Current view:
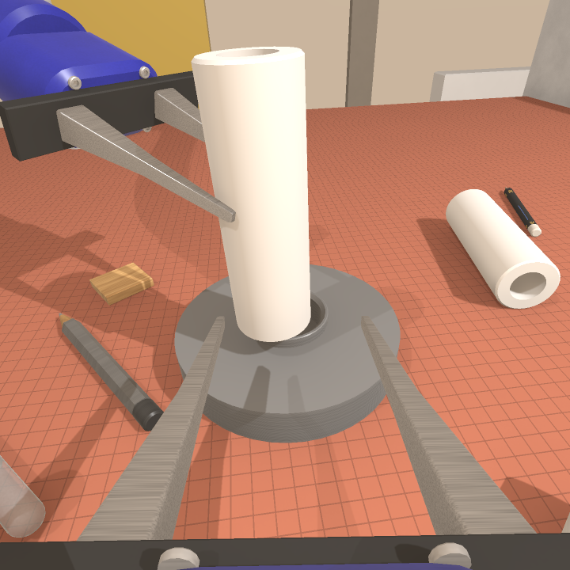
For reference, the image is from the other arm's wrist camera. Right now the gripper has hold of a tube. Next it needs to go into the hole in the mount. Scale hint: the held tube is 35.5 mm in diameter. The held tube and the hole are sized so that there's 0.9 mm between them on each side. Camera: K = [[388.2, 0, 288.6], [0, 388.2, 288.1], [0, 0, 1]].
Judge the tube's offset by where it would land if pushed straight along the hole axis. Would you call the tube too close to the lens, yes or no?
Yes
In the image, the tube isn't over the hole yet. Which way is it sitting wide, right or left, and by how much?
Left, 6.2 mm
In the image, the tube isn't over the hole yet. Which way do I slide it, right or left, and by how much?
Right, 6.2 mm
